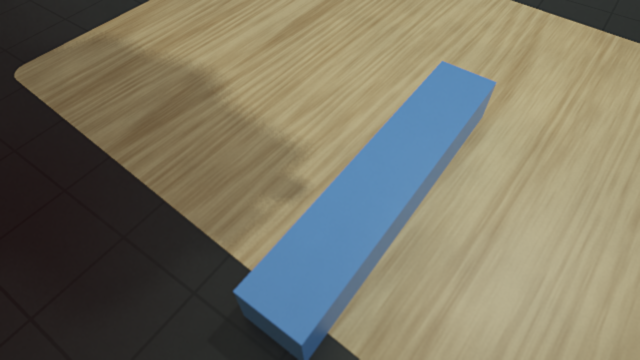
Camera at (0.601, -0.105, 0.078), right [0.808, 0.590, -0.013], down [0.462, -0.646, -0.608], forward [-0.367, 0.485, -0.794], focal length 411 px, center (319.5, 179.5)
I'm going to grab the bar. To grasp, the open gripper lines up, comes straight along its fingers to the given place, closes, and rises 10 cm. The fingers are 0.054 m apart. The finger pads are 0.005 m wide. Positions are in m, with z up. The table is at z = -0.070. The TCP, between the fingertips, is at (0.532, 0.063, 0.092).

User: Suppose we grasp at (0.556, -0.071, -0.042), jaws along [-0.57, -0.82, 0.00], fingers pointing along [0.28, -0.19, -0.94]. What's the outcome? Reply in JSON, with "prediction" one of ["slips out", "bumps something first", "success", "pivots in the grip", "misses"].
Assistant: {"prediction": "misses"}
